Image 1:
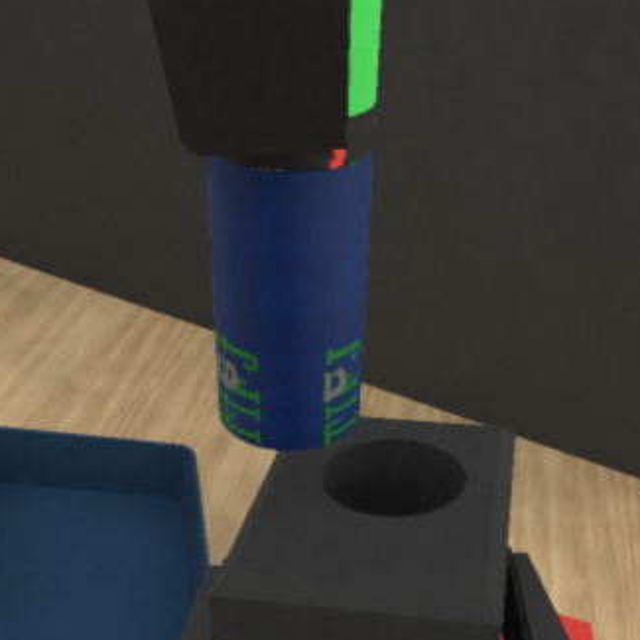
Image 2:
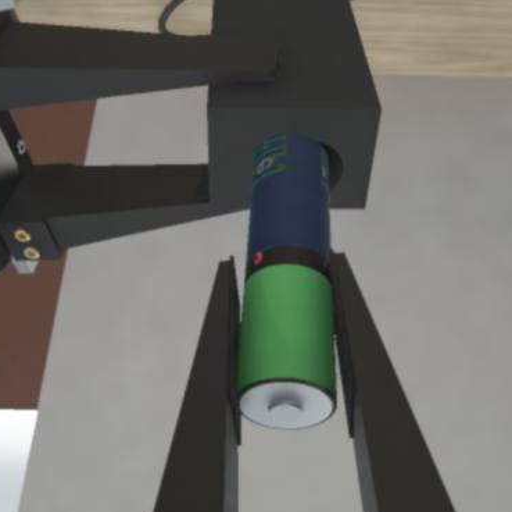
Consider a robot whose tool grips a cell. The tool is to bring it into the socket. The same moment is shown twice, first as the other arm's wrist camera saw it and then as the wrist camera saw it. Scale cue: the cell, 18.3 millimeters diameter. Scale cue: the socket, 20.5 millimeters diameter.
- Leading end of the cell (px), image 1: [289, 413]
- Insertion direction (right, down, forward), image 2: [-0.03, -0.63, 0.78]
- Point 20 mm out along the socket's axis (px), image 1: [394, 344]
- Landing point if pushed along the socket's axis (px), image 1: [293, 489]
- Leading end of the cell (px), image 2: [290, 160]
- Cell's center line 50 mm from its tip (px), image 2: [287, 333]
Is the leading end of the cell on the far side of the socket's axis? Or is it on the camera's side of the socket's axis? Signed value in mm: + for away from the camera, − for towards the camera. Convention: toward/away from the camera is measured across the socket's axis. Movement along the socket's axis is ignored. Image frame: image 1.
-3
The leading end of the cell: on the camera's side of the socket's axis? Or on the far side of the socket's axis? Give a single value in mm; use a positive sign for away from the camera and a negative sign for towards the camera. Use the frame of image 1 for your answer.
-3
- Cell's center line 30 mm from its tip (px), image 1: [289, 189]
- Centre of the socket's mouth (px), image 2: [306, 170]
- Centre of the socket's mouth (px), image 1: [393, 475]
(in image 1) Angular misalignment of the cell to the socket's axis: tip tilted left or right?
Left
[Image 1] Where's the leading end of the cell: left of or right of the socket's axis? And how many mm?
Left, 14 mm
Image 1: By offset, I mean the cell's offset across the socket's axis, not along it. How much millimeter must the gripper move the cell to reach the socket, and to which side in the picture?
14 mm to the right
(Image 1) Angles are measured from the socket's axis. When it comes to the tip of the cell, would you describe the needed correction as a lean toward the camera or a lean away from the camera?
Toward
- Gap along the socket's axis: 12 mm
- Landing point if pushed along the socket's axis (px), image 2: [287, 132]
